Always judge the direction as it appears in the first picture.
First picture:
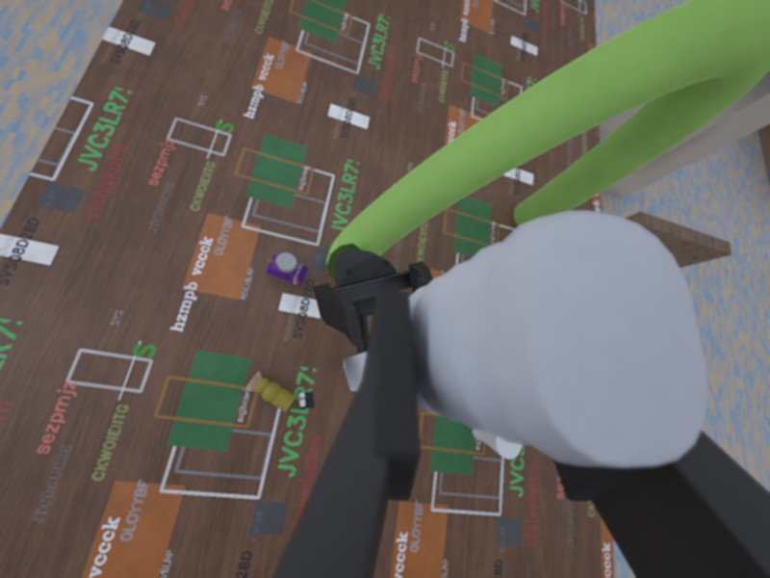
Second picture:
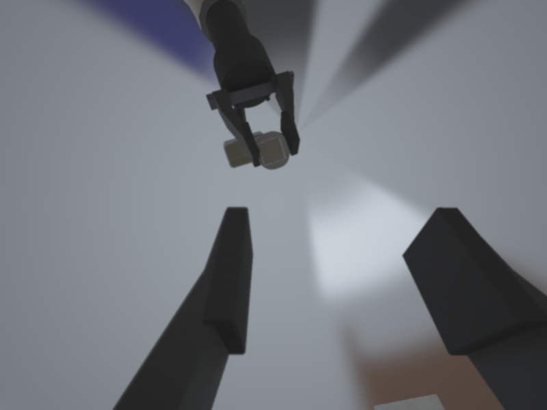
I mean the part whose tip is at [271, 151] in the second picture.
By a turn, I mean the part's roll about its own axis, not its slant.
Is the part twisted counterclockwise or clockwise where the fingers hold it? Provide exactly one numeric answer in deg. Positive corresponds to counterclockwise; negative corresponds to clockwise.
-2.3
